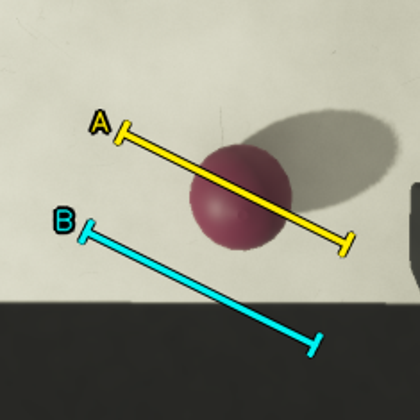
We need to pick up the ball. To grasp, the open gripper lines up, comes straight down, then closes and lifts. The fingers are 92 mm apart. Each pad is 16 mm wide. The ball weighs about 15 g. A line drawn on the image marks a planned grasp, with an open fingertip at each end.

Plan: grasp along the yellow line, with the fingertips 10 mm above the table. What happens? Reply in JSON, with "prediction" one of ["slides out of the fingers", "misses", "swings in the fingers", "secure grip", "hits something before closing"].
{"prediction": "secure grip"}
